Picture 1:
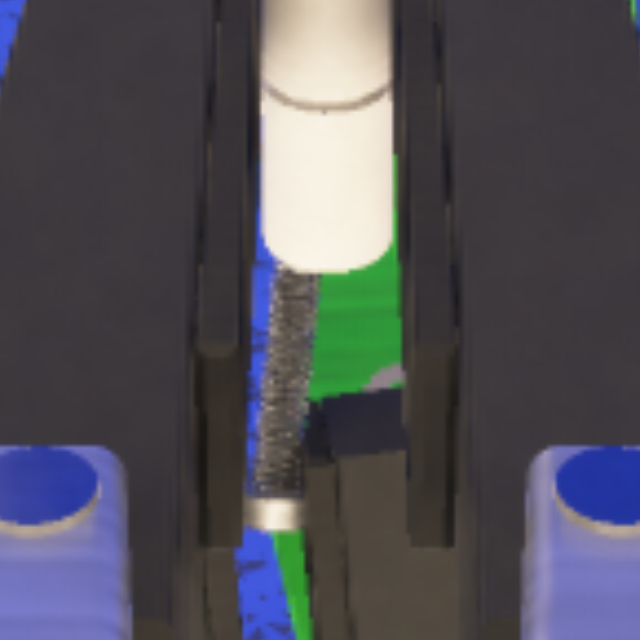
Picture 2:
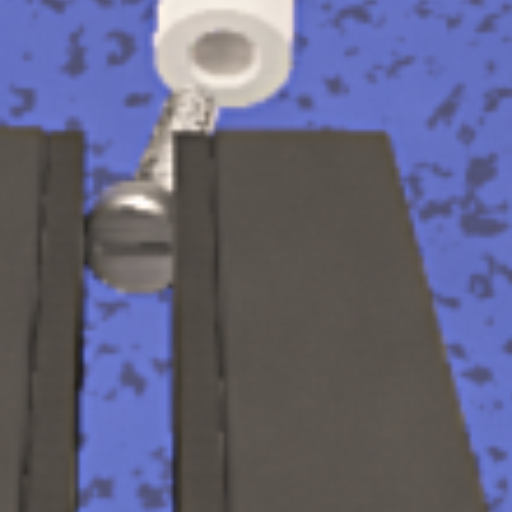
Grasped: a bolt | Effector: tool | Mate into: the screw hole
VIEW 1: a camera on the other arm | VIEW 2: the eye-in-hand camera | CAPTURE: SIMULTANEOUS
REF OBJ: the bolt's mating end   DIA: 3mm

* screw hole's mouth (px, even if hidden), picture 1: (328, 233)
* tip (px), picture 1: (298, 260)
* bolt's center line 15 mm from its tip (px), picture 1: (273, 498)
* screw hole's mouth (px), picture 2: (223, 59)
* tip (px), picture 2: (190, 109)
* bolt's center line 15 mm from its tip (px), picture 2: (137, 240)
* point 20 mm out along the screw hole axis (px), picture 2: (207, 330)
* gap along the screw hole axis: 2.7 mm
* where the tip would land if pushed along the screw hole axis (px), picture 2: (193, 74)
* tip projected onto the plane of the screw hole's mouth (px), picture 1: (298, 222)

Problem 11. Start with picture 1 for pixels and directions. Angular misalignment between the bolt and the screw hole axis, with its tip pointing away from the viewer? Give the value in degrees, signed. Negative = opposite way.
18

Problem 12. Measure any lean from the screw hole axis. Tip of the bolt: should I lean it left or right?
Left.

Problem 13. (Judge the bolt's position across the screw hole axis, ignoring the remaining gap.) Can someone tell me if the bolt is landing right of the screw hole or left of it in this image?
It's landing left of it.

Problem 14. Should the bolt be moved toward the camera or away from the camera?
toward the camera

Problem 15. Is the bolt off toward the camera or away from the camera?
away from the camera

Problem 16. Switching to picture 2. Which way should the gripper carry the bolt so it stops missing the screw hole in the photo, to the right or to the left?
It should carry it to the right.

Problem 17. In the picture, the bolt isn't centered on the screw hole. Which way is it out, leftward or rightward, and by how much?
Leftward, 1.6 mm
